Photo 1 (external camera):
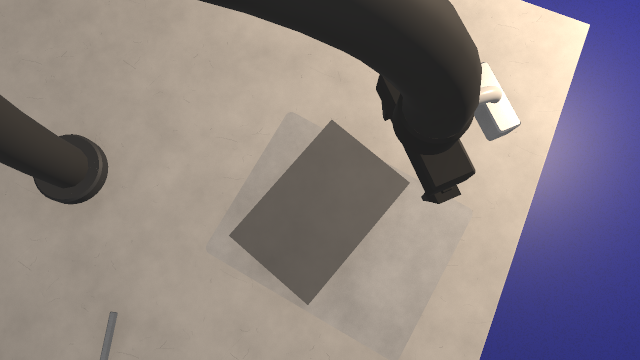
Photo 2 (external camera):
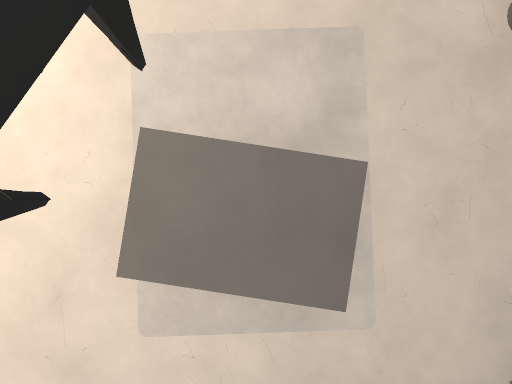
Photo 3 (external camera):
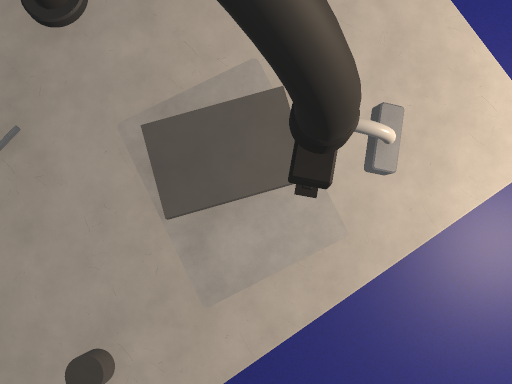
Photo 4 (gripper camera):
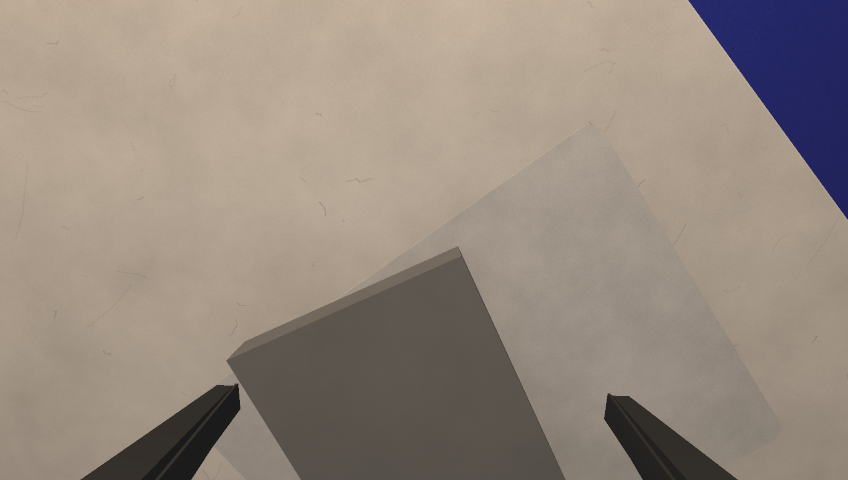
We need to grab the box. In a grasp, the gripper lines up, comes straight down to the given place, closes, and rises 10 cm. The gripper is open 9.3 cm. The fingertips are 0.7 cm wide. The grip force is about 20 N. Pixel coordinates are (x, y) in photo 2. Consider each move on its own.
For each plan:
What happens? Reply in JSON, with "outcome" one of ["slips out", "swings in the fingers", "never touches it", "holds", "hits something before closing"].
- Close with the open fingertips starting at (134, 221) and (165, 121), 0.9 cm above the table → {"outcome": "hits something before closing"}
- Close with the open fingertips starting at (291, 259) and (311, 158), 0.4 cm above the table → {"outcome": "hits something before closing"}
